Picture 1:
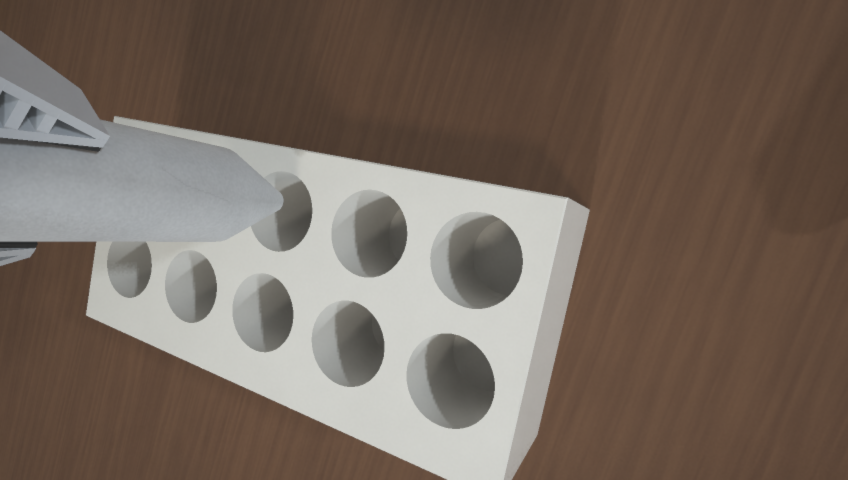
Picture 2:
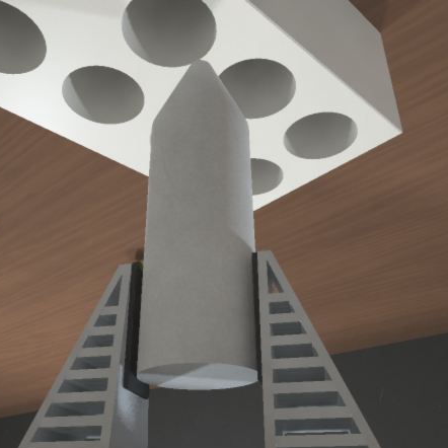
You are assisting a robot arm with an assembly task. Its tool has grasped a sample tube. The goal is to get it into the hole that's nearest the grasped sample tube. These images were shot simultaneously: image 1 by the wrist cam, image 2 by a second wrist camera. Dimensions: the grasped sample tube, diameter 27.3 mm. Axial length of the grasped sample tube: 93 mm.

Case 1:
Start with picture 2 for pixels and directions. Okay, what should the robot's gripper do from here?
Shift the sample tube 10 mm to the left and 2 mm toward the viewer. Then slide it straight in.

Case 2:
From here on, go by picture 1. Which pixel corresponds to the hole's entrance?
[279, 211]

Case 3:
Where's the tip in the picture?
[275, 200]

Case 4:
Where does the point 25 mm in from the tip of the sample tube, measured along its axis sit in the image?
[215, 194]

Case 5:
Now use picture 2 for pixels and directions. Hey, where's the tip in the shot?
[200, 68]

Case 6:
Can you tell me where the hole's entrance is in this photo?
[169, 30]

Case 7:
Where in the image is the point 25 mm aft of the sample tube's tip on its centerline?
[200, 133]

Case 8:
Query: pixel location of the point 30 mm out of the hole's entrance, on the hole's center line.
[165, 104]

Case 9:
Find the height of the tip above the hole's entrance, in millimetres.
13

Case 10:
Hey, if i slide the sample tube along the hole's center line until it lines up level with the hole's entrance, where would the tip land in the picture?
[200, 37]

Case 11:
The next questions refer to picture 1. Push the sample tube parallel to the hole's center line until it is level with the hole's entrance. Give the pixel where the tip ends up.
[301, 203]
